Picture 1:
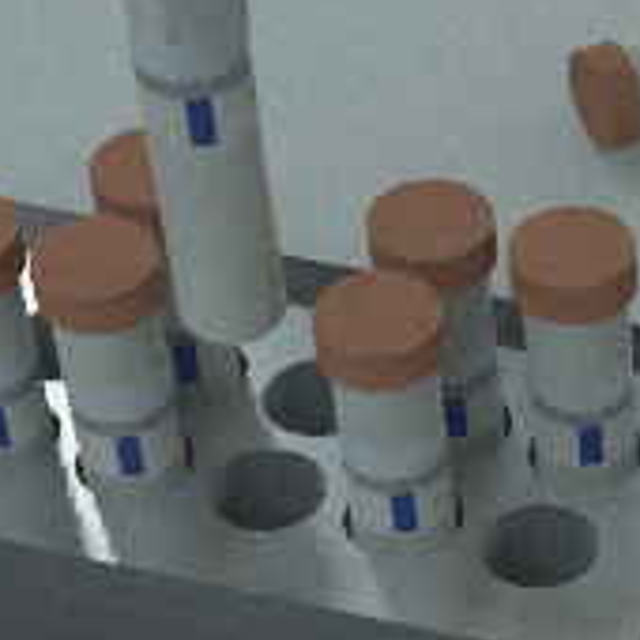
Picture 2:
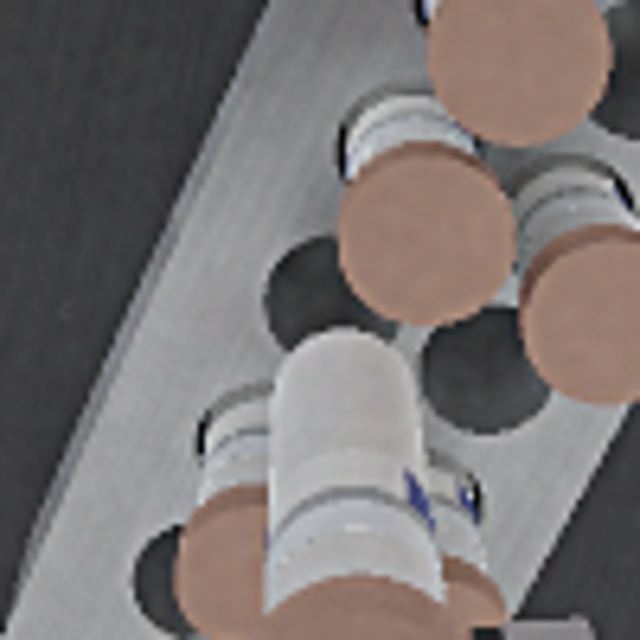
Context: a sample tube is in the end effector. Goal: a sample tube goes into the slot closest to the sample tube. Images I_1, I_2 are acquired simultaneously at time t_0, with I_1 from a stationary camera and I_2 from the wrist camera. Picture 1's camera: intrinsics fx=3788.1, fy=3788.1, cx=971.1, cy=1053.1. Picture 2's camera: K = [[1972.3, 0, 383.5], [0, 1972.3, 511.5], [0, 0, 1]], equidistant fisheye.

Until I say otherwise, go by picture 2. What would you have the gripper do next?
It's lined up and straight, so guide it straight in.

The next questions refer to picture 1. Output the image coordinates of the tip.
(234, 312)

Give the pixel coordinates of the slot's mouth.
(268, 489)

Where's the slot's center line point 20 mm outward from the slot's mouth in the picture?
(251, 389)

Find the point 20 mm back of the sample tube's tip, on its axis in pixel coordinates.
(215, 202)

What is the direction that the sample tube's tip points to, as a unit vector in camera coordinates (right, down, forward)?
[-0.02, 0.63, 0.78]

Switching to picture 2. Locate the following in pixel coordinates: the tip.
(344, 393)

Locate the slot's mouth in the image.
(334, 302)

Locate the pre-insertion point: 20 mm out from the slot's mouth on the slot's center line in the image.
(337, 356)

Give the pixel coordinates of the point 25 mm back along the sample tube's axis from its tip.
(348, 483)

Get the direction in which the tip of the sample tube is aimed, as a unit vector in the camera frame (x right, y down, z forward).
[-0.04, -0.41, 0.91]

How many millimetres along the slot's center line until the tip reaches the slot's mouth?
34 mm

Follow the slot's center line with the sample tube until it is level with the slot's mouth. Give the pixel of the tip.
(339, 297)

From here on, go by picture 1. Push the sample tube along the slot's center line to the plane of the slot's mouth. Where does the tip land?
(263, 487)
